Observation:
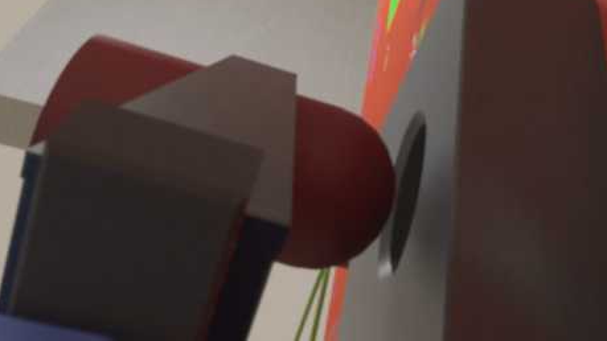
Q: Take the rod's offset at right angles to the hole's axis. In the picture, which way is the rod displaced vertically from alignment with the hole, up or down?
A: Down

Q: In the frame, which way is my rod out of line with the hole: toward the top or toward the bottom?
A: bottom

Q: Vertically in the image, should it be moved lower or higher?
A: Higher

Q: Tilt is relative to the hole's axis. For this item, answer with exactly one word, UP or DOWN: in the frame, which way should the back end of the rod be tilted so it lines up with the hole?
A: DOWN

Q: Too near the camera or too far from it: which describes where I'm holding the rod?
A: Too near the camera.

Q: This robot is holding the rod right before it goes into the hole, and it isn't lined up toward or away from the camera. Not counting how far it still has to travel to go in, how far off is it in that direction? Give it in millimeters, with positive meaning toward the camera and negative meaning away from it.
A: +6.2 mm

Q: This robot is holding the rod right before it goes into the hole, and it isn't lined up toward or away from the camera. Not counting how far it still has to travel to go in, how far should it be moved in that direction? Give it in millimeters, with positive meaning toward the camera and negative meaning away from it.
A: -6.2 mm
